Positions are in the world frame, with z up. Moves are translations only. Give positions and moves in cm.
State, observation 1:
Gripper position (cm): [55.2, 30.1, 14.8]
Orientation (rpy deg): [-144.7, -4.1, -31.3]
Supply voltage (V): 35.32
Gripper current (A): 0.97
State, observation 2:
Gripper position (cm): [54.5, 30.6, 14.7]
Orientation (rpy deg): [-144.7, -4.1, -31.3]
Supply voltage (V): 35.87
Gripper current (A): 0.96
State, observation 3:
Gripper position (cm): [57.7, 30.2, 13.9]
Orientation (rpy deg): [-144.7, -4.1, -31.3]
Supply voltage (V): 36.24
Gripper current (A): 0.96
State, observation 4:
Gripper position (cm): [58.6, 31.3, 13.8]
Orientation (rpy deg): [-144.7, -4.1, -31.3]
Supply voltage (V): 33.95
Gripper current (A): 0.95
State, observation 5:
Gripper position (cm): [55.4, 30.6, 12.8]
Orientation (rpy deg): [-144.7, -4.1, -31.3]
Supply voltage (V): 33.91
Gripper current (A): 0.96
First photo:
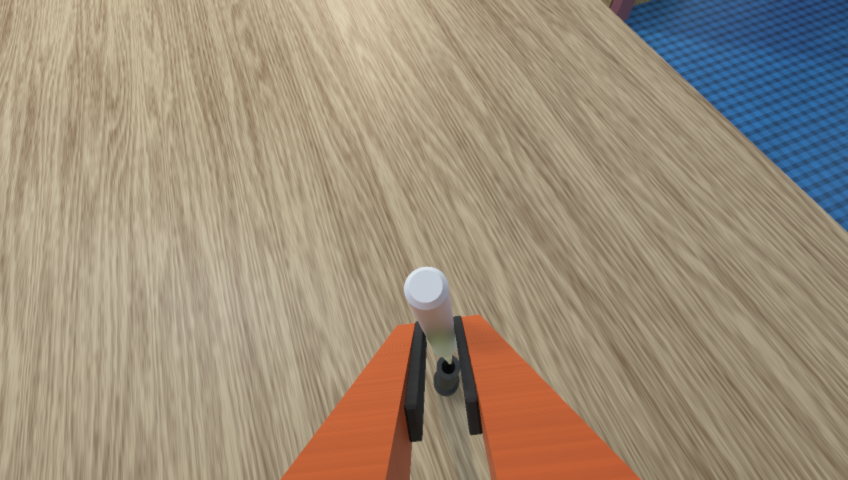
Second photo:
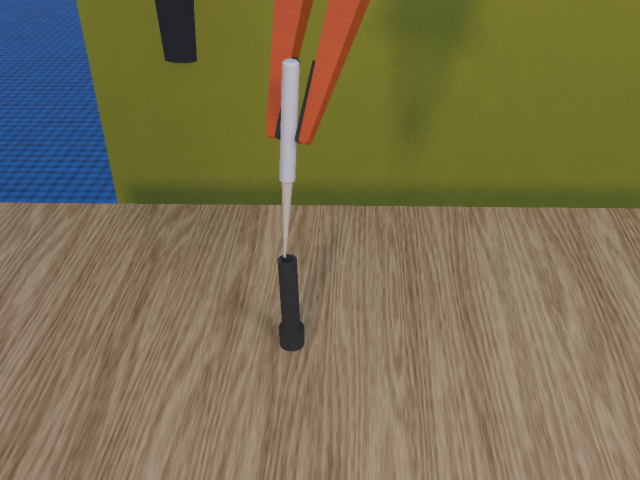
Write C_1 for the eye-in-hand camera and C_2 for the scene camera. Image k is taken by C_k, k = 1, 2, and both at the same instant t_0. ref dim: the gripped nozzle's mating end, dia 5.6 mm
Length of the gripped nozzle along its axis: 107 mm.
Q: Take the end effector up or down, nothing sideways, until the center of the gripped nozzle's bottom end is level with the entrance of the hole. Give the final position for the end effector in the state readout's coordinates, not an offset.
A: [55.4, 30.6, 12.6]
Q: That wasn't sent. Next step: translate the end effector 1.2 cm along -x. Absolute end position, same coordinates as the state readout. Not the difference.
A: [54.2, 30.6, 12.8]
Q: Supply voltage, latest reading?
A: 33.91 V
